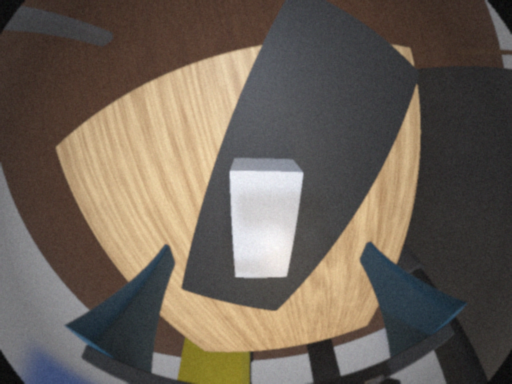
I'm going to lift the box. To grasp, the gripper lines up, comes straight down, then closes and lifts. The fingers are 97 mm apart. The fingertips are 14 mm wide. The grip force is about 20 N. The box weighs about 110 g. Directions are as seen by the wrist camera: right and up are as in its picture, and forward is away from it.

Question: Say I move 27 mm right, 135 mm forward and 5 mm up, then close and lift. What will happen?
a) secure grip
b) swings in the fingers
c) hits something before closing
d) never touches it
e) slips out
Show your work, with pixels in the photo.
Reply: Open fingertips: (244, 213) and (323, 212)
Their height above the table: 17 mm
Way in: a finger hits the box at (242, 223).
Answer: c
